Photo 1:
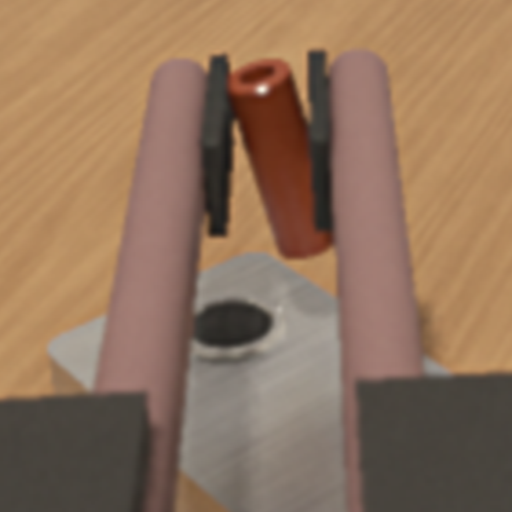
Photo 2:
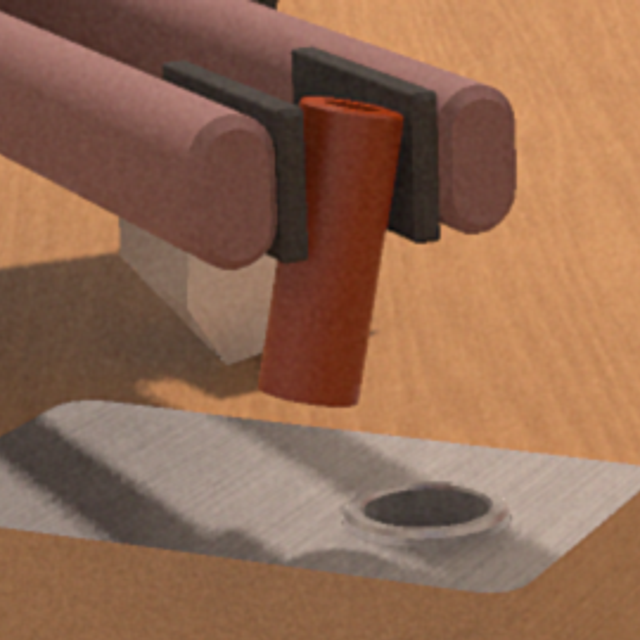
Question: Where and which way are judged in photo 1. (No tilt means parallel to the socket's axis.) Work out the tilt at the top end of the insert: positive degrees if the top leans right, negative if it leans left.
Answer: -12°
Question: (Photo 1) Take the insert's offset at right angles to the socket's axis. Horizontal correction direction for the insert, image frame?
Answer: left
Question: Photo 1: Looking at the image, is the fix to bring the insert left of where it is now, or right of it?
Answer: The fix is to bring it left.
